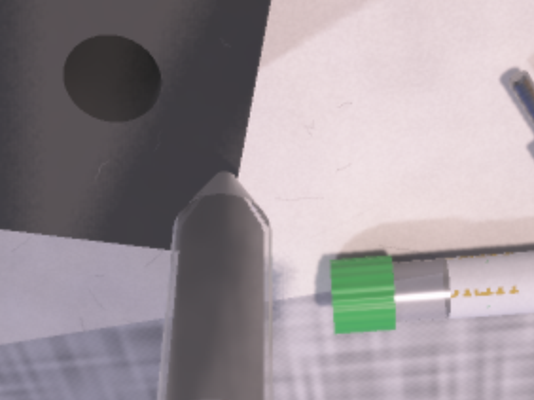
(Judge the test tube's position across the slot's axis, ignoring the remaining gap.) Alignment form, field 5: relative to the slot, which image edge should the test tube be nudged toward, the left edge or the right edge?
Left edge

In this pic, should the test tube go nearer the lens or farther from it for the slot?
Nearer

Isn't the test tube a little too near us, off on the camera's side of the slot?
No

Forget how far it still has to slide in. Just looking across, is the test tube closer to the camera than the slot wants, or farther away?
farther away

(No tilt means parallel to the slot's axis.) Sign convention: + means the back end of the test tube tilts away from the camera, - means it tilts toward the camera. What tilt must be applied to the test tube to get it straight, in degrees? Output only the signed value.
+2

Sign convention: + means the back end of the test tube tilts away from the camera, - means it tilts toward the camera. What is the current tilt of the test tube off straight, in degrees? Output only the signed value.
-2

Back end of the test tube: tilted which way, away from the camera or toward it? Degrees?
Toward the camera, 2°
